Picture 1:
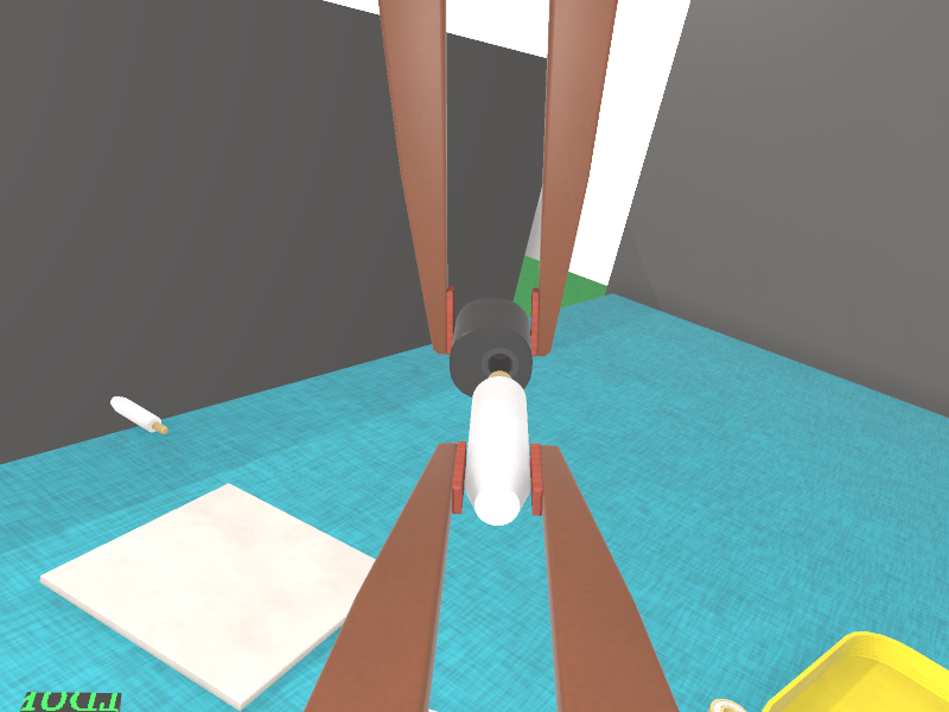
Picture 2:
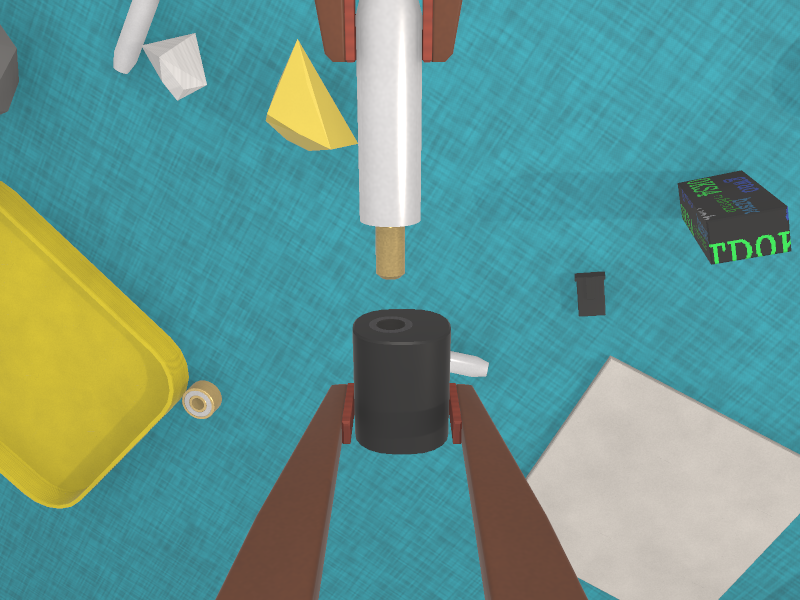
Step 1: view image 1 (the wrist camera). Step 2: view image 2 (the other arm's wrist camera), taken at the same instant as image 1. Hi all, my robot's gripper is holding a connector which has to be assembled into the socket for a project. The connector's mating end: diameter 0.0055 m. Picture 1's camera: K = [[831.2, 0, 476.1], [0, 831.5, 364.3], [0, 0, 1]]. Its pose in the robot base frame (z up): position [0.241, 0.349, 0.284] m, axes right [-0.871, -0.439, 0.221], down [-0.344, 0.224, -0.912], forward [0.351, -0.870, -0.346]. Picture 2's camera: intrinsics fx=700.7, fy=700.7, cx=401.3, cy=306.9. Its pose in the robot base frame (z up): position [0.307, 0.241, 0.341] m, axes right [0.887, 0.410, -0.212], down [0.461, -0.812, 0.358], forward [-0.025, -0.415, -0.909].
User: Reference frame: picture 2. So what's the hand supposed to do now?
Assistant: It's lined up and straight, so slide it straight in.
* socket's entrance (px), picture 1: (500,364)
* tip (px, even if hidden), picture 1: (499,381)
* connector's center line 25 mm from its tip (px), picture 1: (498,430)
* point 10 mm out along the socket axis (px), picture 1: (499,381)
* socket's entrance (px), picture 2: (390,324)
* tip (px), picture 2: (390,276)
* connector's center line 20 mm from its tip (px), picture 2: (389,170)
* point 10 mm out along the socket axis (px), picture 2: (390,275)
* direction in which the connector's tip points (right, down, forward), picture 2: [0.00, 0.94, 0.35]
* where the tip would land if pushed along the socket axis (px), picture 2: (390,324)
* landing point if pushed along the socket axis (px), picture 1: (500,364)

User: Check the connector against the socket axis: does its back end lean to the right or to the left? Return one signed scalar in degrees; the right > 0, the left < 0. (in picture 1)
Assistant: 0
